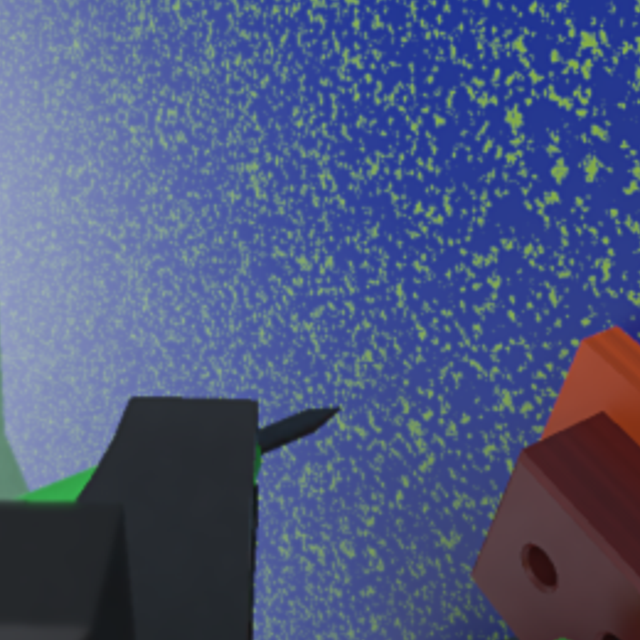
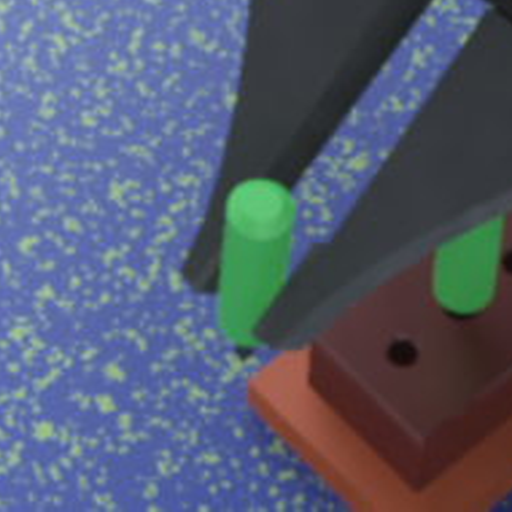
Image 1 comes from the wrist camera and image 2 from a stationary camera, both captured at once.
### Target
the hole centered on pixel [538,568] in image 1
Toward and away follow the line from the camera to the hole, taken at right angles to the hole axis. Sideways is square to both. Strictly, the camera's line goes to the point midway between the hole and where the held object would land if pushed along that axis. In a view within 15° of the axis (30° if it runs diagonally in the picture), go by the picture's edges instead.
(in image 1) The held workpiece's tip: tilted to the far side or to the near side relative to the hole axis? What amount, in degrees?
4 degrees to the near side
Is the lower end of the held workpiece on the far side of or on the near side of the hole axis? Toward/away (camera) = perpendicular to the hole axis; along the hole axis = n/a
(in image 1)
Far side
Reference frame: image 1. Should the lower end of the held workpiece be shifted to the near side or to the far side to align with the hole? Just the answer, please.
Near side
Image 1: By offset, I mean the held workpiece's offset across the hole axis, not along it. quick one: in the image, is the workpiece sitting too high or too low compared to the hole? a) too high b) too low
a
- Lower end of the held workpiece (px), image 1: (340, 408)
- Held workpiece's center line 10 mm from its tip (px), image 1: (277, 434)
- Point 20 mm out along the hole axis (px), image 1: (422, 636)
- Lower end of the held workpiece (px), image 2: (242, 362)
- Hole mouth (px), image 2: (403, 351)
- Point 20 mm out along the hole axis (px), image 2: (409, 289)
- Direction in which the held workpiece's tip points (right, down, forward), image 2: [-0.04, 0.59, 0.81]
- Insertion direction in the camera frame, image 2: [0.00, 0.63, 0.77]
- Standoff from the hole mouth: 15.7 mm
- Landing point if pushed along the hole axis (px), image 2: (241, 410)
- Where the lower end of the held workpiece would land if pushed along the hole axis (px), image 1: (427, 375)
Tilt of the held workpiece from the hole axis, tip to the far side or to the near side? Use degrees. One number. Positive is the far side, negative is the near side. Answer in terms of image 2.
3
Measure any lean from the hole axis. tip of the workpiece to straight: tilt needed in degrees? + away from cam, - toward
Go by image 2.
-3°
